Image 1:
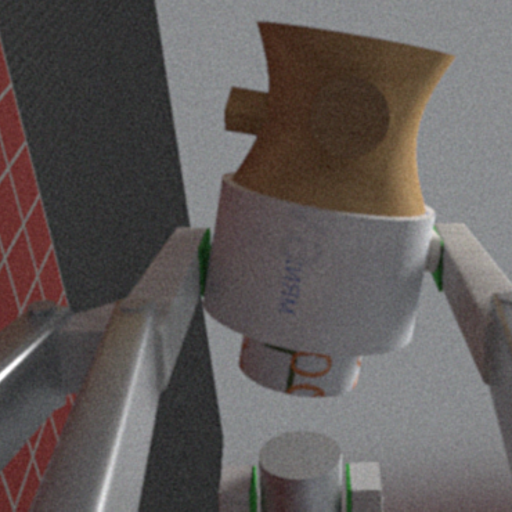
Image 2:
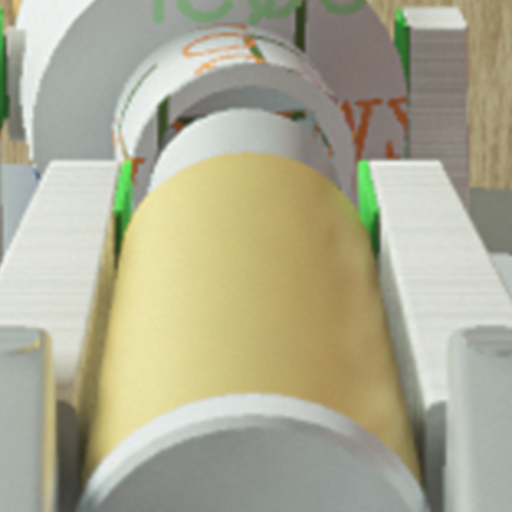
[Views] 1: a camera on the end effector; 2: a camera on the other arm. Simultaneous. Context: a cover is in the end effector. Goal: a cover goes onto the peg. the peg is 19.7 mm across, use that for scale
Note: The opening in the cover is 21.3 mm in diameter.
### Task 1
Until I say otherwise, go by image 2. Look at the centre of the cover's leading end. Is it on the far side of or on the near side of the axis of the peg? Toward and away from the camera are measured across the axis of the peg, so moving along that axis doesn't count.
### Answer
Far side
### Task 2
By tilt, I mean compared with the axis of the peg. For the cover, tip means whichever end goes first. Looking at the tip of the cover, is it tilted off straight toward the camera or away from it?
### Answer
Away
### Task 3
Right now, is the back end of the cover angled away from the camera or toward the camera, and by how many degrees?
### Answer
Toward the camera, 6 degrees
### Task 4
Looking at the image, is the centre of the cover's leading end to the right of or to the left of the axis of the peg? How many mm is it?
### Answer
0.1 mm left
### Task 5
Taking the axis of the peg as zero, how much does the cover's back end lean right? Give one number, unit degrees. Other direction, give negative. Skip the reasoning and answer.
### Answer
-10
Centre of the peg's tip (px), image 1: [300, 453]
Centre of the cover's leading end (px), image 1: [297, 371]
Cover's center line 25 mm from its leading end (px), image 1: [316, 265]
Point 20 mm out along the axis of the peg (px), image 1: [298, 377]
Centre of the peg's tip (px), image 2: [245, 201]
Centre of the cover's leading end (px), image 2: [243, 172]
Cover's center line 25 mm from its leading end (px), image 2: [206, 95]
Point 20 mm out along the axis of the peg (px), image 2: [244, 145]
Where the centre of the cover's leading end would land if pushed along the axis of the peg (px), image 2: [245, 241]
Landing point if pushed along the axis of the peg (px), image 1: [299, 464]
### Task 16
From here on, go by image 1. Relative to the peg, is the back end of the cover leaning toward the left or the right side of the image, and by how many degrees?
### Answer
Toward the right side, 11 degrees
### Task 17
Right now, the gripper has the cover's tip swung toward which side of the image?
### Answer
Left
